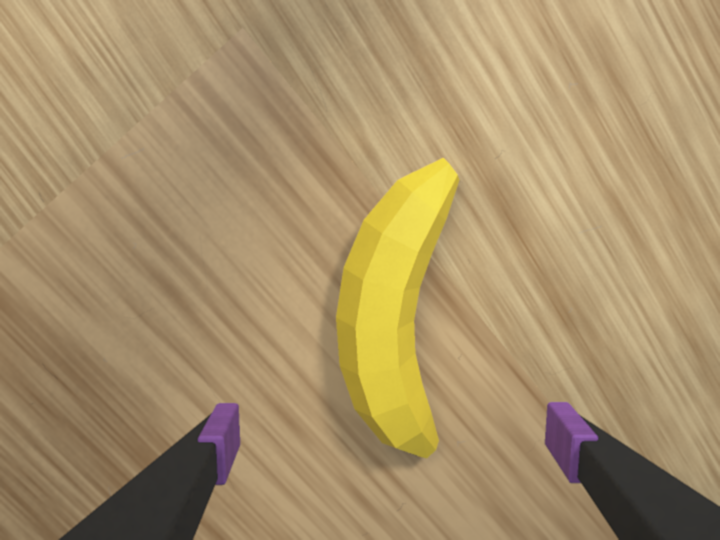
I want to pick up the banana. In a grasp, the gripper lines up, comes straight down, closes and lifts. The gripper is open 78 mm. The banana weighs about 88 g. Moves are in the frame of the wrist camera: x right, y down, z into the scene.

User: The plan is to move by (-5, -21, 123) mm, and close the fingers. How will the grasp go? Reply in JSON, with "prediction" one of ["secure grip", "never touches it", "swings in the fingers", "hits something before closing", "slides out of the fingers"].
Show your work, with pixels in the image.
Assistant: Open fingertips: (283, 310) and (451, 310)
Their height above the table: 9 mm
Way in: clear.
The fingers overlap it by 22 mm from their tips.
Width at the pads: 36 mm
Once gripped, the pads press on it head-on.
Weight: about 88 g
Center of mass: (390, 318), 7 mm horizontally from the middle of where it's gripped
The pads can hold that.
Answer: {"prediction": "secure grip"}

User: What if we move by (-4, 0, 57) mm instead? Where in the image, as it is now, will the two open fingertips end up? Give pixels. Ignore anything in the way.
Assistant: (261, 381) and (482, 381)

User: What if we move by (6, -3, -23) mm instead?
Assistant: (247, 438) and (607, 436)

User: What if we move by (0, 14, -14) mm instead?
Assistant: (229, 500) and (566, 499)

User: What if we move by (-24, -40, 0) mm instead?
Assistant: (144, 265) and (450, 265)

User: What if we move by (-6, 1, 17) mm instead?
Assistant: (230, 413) and (504, 412)

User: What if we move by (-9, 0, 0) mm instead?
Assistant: (204, 424) and (509, 423)

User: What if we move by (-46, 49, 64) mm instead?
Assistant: (150, 512) and (365, 511)
